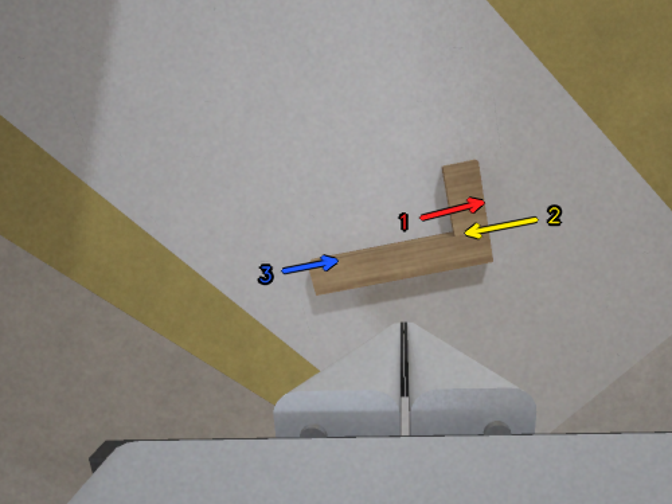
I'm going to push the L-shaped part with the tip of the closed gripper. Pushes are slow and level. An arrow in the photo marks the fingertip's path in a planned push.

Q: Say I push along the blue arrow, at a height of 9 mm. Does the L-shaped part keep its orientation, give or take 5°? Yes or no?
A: Yes

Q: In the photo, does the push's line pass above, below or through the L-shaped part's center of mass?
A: Through it

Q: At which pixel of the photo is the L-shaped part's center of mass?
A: (417, 244)

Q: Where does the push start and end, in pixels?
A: From (284, 270) to (334, 261)
